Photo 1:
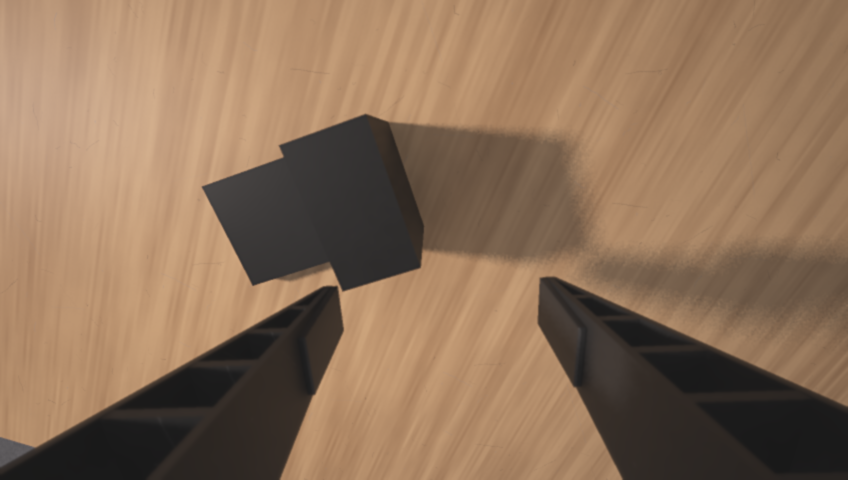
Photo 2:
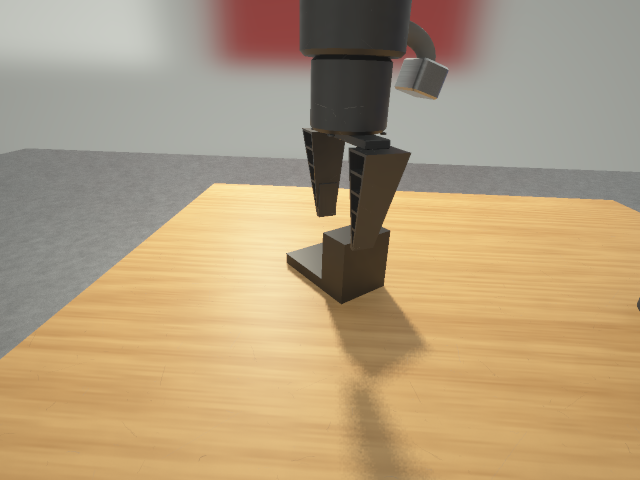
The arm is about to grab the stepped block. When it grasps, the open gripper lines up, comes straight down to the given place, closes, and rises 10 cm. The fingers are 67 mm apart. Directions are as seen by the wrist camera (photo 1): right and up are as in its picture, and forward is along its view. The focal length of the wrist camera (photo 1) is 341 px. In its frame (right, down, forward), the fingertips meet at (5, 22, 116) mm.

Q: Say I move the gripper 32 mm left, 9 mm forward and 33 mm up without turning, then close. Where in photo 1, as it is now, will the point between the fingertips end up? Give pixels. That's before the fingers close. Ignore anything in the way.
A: (351, 209)

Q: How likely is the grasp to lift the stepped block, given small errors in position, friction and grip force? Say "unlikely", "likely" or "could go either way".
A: could go either way
